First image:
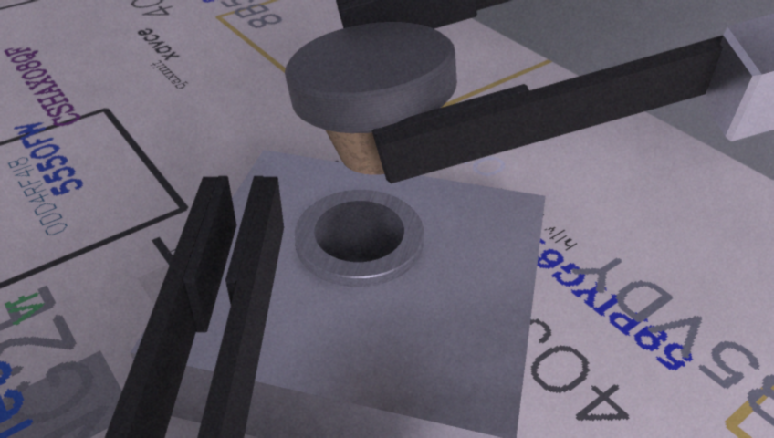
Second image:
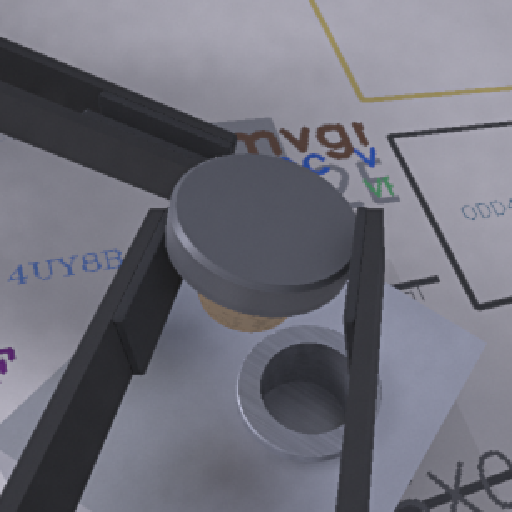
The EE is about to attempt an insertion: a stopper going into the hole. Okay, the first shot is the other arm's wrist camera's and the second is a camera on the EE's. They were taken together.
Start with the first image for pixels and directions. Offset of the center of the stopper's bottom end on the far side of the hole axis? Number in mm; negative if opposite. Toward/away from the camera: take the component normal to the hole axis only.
-18.9

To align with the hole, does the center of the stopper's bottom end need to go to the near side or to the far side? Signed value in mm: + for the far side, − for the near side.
18.9

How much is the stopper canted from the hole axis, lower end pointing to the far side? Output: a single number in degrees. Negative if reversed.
-5

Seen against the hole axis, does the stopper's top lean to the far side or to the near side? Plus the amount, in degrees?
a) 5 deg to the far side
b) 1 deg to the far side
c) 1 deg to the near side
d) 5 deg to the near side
a

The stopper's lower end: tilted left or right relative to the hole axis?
Right

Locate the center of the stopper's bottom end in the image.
[383, 150]

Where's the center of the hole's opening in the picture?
[359, 229]

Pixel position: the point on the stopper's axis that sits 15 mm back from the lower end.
[374, 94]

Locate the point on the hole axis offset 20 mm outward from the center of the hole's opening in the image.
[358, 178]

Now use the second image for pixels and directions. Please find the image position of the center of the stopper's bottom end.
[246, 294]

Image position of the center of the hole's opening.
[311, 386]

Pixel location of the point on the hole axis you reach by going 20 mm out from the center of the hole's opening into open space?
[322, 349]

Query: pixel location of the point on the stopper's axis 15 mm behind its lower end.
[260, 248]

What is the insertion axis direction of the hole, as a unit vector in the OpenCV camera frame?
[-0.26, 0.60, 0.76]

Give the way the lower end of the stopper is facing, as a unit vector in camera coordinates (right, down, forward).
[-0.36, 0.66, 0.66]

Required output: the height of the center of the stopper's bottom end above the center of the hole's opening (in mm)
43.6

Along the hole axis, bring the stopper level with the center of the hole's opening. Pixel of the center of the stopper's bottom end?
[235, 385]

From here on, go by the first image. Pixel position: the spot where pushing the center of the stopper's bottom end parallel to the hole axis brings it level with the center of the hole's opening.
[382, 275]
